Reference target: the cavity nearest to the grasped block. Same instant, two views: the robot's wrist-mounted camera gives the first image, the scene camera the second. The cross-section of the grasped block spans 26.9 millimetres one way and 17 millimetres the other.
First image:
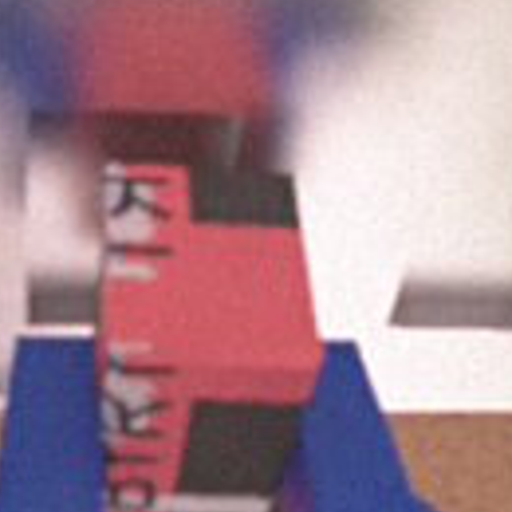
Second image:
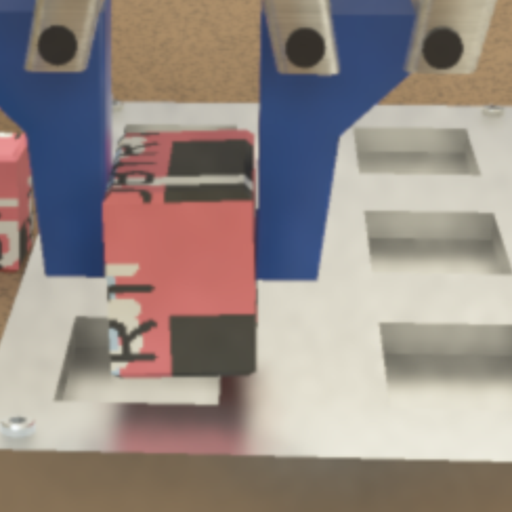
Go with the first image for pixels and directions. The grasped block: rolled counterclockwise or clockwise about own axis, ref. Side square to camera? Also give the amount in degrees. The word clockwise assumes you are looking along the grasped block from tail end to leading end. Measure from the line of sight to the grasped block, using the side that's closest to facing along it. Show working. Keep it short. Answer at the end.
Across its leading end, its midline runs from [108, 259] to [260, 266]
Square to the camera, that would run from [108, 268] to [261, 258]
So it's rolled about 9° clockwise
Final answer: clockwise, 9°

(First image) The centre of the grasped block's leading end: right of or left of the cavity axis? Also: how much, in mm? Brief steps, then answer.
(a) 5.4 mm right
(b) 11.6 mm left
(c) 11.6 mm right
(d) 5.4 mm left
Leading end at [185, 263], cavity at [125, 227]
Gap along the axis ≈ 3.3 mm
Pushed straight in, it lands at [181, 239]
Its miss has a component of 54.5 px right
Scale that way ≈ 10.08 px/mm
Offset = 54.5 / 10.08 = 5.4 mm
Final answer: a

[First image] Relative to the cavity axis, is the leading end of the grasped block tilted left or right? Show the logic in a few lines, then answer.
Leading end at [185, 263]
20 mm back along its center line: [195, 429]
If it were straight, that would be at [205, 427]
The difference has a component of 10.4 px left
At about 11.38 px/mm, that's 10.4 / 11.38 = 0.9 mm
Its tail end leans asin(0.9 / 20) = 3° that way, so its leading end points right
Final answer: right

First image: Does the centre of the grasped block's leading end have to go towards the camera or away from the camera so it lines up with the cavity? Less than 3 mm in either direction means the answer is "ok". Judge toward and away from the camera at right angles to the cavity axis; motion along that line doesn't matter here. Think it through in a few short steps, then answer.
The first image: leading end at [185, 263], cavity at [125, 227]
The second image: leading end at [188, 338], cavity at [142, 358]
Let g be the gap along the axis, d the offset away from the first image's camera, and s the offset to the right in the first image
s ≈ 5.4 mm
In the first image it looks 3.9 mm out along the axis: 0.7 g + 0.72 d - 0.02 s = 3.9
In the second image it looks 2.4 mm out along the axis: 0.93 g - 0.36 d + 0.04 s = 2.4
Solving: g = 3.3 mm, d = 2.4 mm
Final answer: ok
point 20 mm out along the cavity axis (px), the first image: [139, 386]
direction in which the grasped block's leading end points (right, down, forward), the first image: [0.04, -0.81, 0.58]
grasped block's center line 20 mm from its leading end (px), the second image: [182, 181]
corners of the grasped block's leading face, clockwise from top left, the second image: [134, 303], [250, 301], [248, 376], [120, 378]
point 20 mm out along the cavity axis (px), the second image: [142, 203]
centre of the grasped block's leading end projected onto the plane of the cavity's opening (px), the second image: [188, 363]

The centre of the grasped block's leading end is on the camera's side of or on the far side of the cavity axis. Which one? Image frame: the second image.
camera's side

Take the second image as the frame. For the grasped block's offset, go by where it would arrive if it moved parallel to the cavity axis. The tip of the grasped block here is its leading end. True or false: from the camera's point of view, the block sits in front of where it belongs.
True
